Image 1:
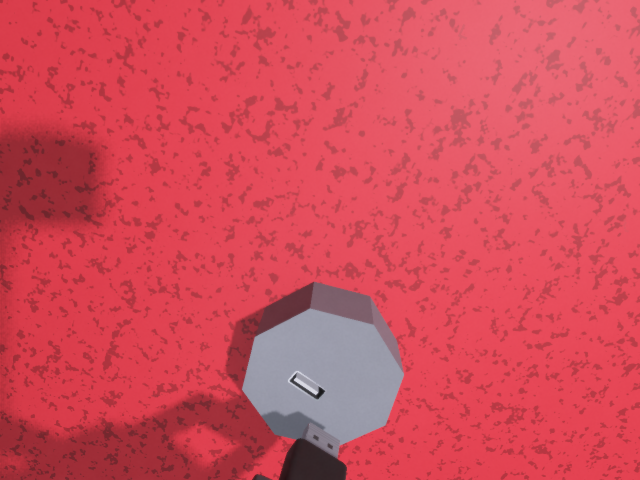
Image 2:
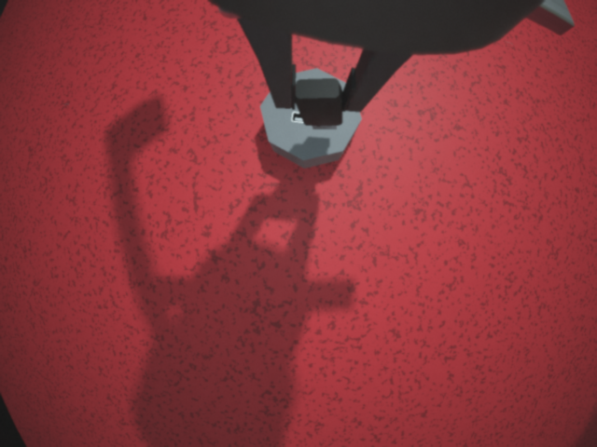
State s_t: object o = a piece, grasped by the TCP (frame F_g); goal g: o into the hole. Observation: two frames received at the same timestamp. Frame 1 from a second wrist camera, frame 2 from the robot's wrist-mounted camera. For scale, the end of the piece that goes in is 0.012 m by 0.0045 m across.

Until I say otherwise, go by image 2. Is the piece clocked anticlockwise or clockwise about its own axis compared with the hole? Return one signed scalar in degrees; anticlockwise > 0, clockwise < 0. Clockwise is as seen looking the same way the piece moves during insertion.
7
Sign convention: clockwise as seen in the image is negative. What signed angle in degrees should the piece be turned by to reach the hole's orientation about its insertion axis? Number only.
-7
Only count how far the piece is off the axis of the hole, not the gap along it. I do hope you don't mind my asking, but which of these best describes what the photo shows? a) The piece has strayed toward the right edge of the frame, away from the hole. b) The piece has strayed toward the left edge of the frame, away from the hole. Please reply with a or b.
a
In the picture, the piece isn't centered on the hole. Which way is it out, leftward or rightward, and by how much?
Rightward, 10.9 mm
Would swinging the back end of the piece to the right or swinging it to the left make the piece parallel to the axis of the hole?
right
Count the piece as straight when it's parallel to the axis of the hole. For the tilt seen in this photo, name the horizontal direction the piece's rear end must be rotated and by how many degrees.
Right, 6°
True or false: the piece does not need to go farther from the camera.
False
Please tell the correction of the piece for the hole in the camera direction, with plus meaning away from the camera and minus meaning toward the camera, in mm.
+7.5 mm
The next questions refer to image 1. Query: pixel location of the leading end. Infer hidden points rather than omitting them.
(321, 435)
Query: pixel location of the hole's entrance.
(307, 385)
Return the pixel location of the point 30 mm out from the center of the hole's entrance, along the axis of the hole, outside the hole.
(299, 449)
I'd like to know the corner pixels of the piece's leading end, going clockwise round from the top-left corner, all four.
(309, 421), (340, 440), (333, 449), (303, 430)
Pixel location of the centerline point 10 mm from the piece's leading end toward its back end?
(317, 456)
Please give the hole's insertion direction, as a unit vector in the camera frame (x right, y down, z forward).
[0.05, -0.31, 0.95]
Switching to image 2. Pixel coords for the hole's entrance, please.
(304, 117)
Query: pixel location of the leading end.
(324, 125)
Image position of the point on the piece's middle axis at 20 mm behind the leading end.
(321, 110)
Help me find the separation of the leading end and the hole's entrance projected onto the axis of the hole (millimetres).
10.1
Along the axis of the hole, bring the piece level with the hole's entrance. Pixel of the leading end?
(323, 131)
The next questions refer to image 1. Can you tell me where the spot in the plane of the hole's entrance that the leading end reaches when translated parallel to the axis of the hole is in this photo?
(323, 415)
